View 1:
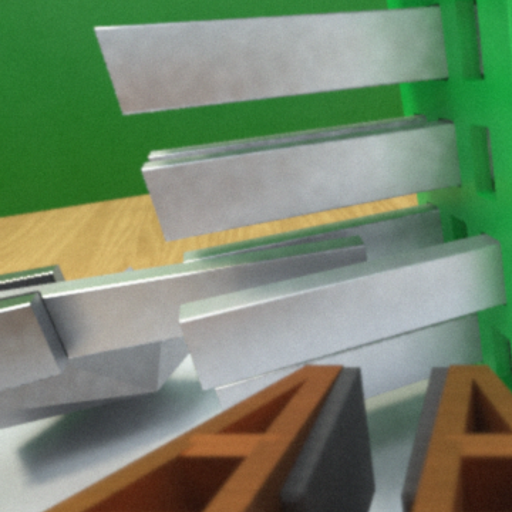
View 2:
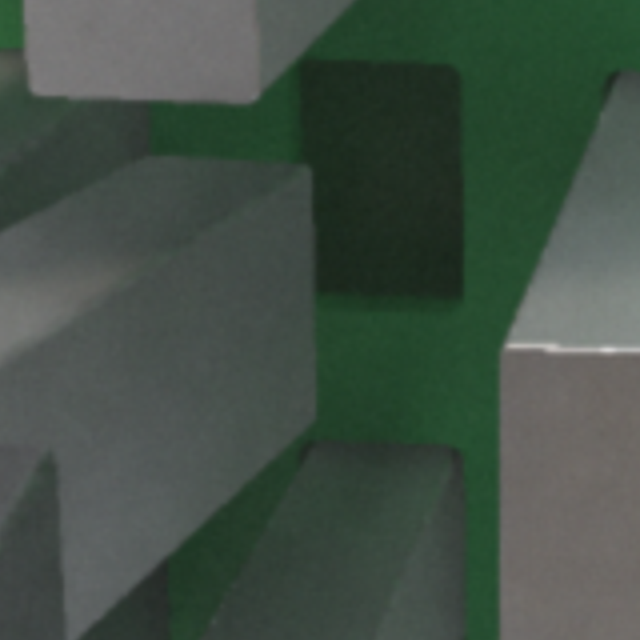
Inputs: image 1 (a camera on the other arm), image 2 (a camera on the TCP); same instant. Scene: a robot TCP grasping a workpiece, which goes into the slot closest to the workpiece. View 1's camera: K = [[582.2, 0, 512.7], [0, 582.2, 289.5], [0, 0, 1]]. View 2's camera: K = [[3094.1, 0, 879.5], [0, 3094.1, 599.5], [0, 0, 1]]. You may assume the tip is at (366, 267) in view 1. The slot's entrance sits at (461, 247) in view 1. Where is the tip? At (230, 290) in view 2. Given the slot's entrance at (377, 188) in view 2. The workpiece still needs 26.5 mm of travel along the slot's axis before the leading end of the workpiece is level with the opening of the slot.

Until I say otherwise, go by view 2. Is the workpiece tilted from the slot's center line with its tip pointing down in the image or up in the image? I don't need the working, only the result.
down
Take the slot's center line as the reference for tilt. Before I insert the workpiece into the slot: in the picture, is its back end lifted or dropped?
Lifted
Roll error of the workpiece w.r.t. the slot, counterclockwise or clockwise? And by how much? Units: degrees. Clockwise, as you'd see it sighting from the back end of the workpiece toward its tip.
0°
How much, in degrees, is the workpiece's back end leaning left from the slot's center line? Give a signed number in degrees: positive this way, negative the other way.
6
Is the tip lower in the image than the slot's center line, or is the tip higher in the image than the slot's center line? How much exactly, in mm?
0.7 mm lower
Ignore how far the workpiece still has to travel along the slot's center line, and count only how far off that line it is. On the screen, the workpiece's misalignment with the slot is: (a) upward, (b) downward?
(b) downward
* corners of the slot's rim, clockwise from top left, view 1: (450, 213), (466, 222), (473, 282), (457, 270)
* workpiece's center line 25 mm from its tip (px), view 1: (269, 284)
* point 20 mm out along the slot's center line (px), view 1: (393, 263)
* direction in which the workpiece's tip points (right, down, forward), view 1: [0.93, -0.19, 0.31]
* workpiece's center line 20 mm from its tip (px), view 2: (122, 367)
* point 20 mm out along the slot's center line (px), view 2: (329, 255)
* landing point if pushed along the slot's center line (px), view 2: (304, 197)
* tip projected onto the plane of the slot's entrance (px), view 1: (455, 246)
